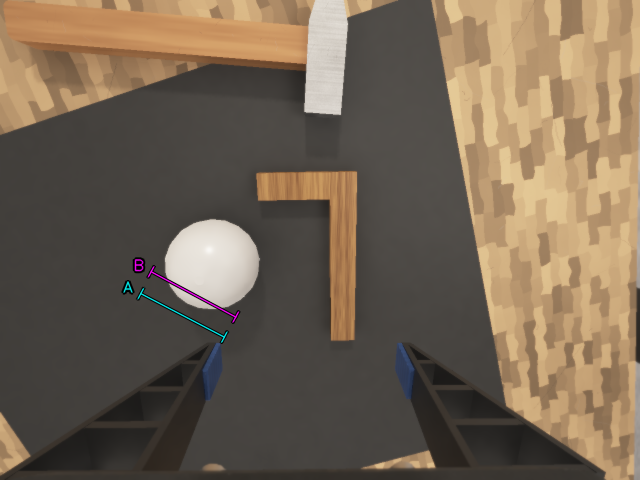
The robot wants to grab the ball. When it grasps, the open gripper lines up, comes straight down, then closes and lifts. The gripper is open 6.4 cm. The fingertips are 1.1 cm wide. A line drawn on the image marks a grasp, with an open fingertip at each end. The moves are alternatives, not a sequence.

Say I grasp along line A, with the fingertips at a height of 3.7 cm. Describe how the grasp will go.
The fingers miss it, and close on air.

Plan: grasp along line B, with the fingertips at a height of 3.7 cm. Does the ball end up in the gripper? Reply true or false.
false
